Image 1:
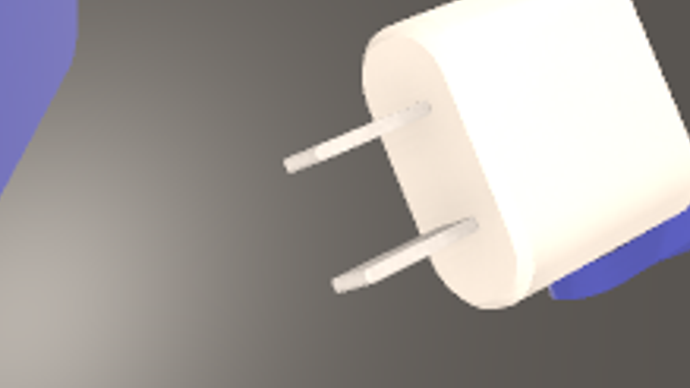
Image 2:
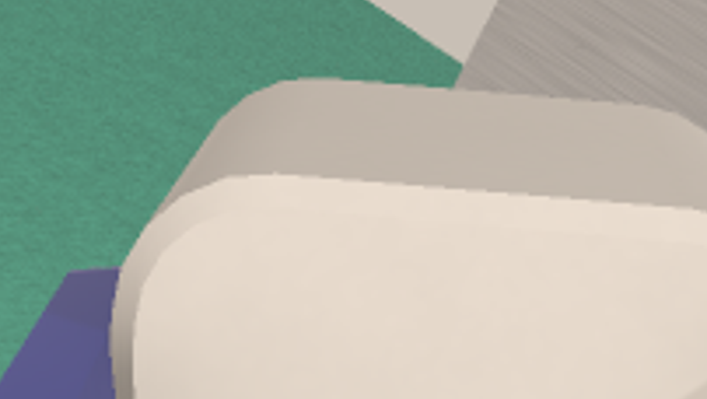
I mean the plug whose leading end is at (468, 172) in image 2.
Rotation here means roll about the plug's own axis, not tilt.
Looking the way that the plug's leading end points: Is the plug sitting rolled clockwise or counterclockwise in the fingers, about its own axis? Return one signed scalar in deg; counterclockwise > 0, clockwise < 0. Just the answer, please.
-9
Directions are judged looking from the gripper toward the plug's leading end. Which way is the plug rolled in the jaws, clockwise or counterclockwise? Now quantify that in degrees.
Clockwise, 9°
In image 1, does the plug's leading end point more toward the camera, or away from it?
Toward
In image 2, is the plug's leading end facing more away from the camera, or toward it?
Away
